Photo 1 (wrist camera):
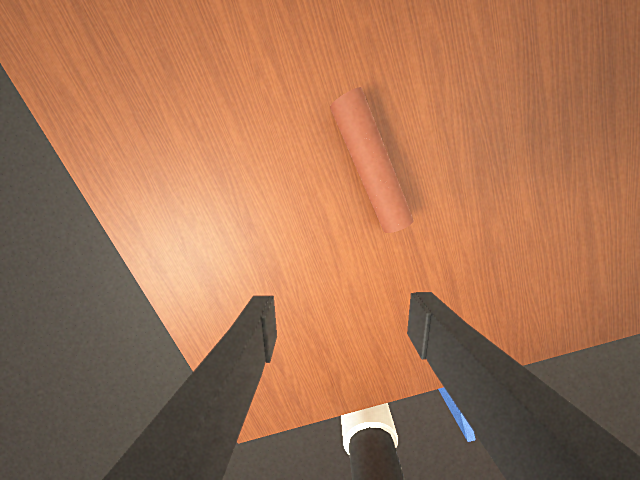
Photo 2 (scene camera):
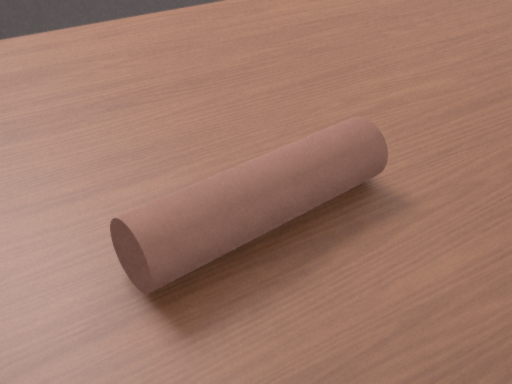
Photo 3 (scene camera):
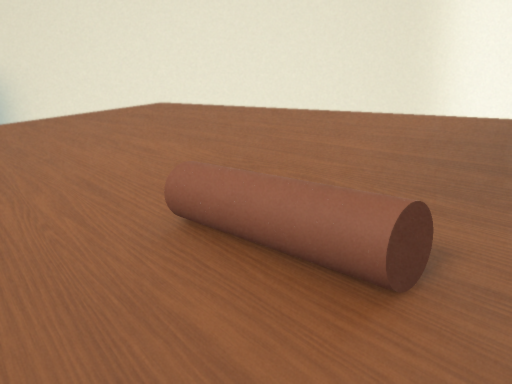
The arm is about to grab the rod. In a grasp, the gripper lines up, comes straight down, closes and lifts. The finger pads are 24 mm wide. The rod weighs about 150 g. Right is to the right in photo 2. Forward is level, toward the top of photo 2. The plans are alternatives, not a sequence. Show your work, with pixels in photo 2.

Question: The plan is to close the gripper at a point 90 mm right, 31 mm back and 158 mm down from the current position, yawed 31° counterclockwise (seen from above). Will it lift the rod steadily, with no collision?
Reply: Open fingertips: [222, 146] and [318, 200]
Their height above the table: 32 mm
Way in: clear.
The fingers overlap it by 5 mm from their tips.
They meet a corner or a slope.
That's too steep for friction to hold.
Answer: No

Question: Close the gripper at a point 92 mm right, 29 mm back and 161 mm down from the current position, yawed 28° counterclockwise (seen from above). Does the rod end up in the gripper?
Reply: Open fingertips: [227, 148] and [318, 203]
Their height above the table: 29 mm
Way in: clear.
The fingers overlap it by 8 mm from their tips.
They meet a corner or a slope.
That's too steep for friction to hold.
Answer: No

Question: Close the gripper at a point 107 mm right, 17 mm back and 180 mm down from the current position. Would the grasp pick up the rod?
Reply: Open fingertips: [279, 159] and [316, 229]
Their height above the table: 10 mm
Way in: clear.
The fingers overlap it by 27 mm from their tips.
Width at the pads: 51 mm
Once gripped, the pads press on it about 5° from head-on.
Weight: about 150 g
Center of mass: [262, 194], 25 mm horizontally from the middle of where it's gripped
The pads can hold that.
Answer: Yes.

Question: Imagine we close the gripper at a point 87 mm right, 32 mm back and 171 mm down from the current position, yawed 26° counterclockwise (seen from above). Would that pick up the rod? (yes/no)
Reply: Open fingertips: [221, 164] and [305, 223]
Their height above the table: 20 mm
Way in: clear.
The fingers overlap it by 17 mm from their tips.
Width at the pads: 36 mm
Once gripped, the pads press on it about 5° from head-on.
Weight: about 150 g
Center of mass: [262, 194], 1 mm horizontally from the middle of where it's gripped
The pads can hold that.
Answer: yes
